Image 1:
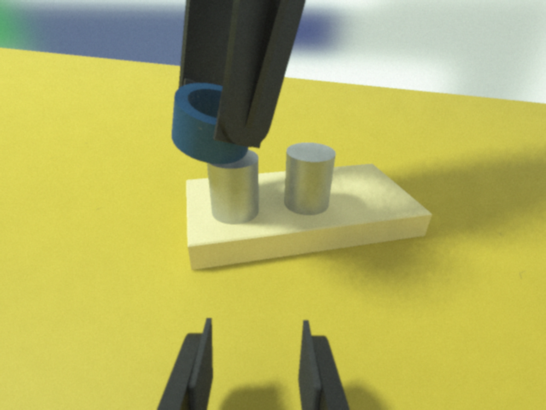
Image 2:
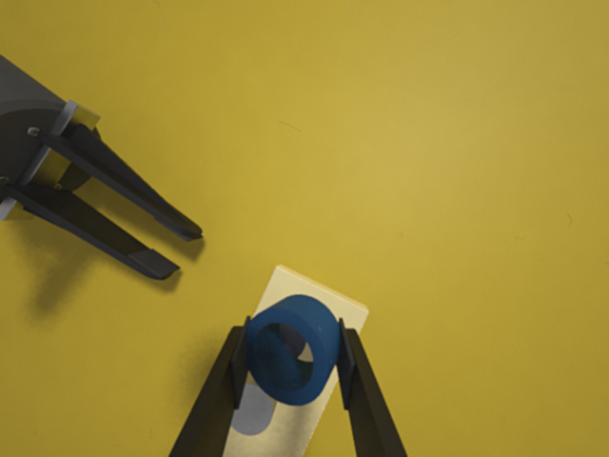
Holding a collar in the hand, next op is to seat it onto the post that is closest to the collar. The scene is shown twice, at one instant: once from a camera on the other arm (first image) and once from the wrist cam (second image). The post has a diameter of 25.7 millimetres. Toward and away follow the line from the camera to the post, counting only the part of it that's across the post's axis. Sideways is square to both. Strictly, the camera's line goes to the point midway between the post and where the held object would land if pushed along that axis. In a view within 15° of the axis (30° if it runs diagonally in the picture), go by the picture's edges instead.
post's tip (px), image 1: x=232, y=157
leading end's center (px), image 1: x=211, y=140
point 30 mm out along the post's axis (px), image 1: x=229, y=95
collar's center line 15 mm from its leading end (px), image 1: x=215, y=114
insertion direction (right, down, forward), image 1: [-0.02, 0.85, 0.53]
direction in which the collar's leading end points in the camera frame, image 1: [-0.28, 0.70, 0.66]
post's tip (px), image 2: x=281, y=337
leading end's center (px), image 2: x=303, y=333
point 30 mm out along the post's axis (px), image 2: x=263, y=369
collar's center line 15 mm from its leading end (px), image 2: x=288, y=349
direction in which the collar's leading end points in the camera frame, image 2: [0.41, -0.04, 0.91]
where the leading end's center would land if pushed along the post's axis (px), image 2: x=305, y=328
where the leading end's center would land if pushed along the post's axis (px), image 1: x=211, y=151
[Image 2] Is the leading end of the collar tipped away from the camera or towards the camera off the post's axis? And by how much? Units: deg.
12 deg towards
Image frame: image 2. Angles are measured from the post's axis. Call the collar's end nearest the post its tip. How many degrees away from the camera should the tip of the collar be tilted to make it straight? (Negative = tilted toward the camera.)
12°
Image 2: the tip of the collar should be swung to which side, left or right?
left
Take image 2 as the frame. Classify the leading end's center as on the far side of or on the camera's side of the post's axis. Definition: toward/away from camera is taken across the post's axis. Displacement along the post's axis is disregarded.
camera's side
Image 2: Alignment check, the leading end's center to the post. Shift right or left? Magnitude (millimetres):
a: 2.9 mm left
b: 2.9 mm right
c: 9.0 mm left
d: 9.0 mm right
c
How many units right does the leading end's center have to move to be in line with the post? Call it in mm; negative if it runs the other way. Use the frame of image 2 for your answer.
-9.0
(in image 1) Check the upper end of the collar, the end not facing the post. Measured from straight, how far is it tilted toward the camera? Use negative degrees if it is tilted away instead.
13°
